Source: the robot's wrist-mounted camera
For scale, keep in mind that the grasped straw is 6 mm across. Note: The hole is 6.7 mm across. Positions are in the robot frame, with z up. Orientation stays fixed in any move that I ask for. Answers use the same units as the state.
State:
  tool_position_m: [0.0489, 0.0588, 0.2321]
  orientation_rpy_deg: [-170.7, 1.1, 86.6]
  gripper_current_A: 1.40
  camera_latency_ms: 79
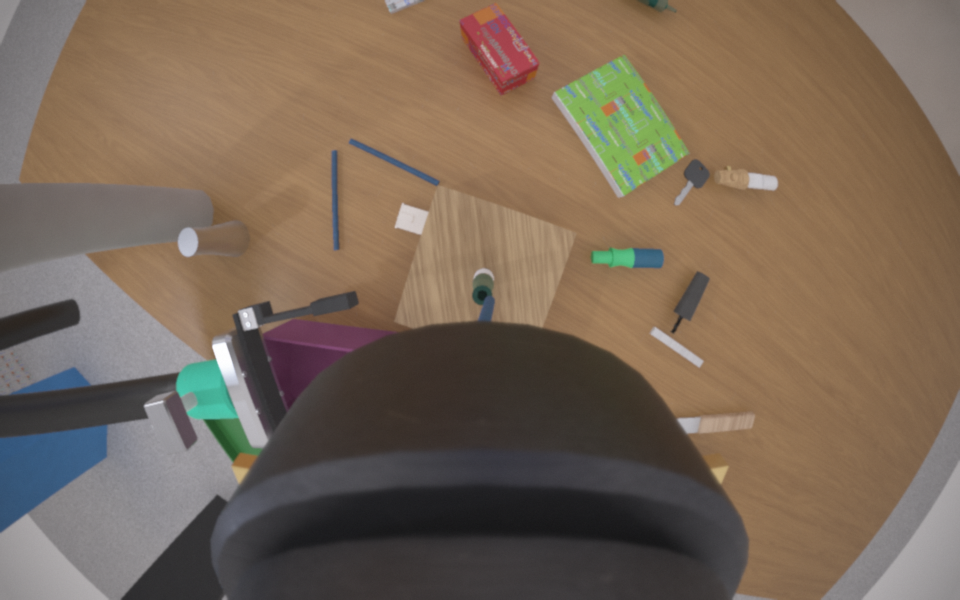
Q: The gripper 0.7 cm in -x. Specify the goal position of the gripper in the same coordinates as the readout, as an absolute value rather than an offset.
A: [0.0419, 0.0588, 0.2321]
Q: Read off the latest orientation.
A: [-170.7, 1.1, 86.6]
